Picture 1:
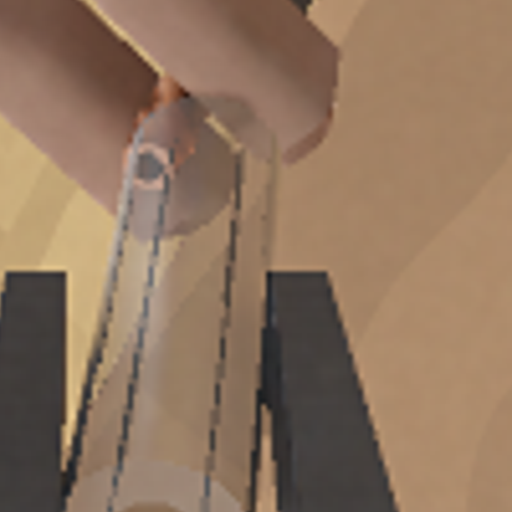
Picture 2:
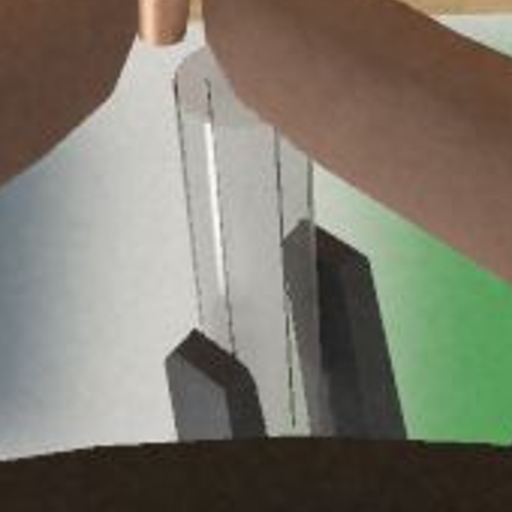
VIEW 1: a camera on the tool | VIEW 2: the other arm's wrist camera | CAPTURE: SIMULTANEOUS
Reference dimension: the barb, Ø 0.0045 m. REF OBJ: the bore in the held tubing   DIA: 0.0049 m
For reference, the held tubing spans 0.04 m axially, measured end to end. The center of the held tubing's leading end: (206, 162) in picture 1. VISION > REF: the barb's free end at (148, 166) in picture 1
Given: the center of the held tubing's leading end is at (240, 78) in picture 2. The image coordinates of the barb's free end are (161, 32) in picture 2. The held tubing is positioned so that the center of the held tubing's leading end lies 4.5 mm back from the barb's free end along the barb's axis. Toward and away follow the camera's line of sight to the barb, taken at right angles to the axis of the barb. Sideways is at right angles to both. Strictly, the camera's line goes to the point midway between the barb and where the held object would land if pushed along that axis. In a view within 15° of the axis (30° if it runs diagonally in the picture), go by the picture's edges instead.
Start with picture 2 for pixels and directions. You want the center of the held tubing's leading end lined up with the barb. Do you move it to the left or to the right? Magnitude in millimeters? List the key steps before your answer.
Leading end at (240, 78), barb at (161, 32)
Gap along the axis ≈ 4.5 mm
Pushed straight on, it lands at (243, 25)
Its miss has a component of 81.9 px to the right
Scale that way ≈ 14.18 px/mm
Offset = 81.9 / 14.18 = 5.8 mm
Answer: left, 5.8 mm
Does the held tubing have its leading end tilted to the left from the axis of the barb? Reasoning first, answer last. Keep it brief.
Leading end at (240, 78)
30 mm back along its center line: (260, 346)
If it were straight, that would be at (222, 378)
The difference has a component of 38.4 px to the right
At about 12.09 px/mm, that's 38.4 / 12.09 = 3.2 mm
Its back end leans asin(3.2 / 30) = 6° that way, so its leading end points to the left
Answer: yes
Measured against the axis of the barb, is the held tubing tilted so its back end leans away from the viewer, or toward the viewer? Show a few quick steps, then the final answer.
Leading end at (240, 78)
30 mm back along its center line: (260, 346)
If it were straight, that would be at (222, 378)
The difference has a component of 31.4 px away from the viewer
At about 9.08 px/mm, that's 31.4 / 9.08 = 3.5 mm
Its back end leans asin(3.5 / 30) = 7° that way, so its leading end points toward the viewer
Answer: away
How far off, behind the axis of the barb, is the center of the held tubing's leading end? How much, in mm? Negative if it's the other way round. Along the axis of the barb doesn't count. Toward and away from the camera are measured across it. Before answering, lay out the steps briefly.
Picture 2: leading end at (240, 78), barb at (161, 32)
Picture 1: leading end at (206, 162), barb at (148, 166)
Let g be the gap along the axis, d the offset away from picture 2's camera, and s the offset to the right in picture 2
s ≈ 5.8 mm
In picture 2 it looks 3.1 mm out along the axis: 0.83 g - 0.55 d + 0.02 s = 3.1
In picture 1 it looks 3.2 mm across the axis (right is positive): 0.95 d + 0.31 s = 3.2
Solving: g = 4.6 mm, d = 1.5 mm
Answer: 1.5
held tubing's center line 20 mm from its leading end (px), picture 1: (183, 327)
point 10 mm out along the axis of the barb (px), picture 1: (109, 238)
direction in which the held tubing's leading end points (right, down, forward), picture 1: [0.10, -0.56, 0.82]
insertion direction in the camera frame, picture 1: [0.26, -0.55, 0.80]
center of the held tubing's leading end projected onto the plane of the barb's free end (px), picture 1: (221, 131)
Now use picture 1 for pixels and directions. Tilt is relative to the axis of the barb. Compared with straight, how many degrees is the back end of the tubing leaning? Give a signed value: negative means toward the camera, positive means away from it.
-4°
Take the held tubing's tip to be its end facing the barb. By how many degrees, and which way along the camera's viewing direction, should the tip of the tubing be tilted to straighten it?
4° toward the camera
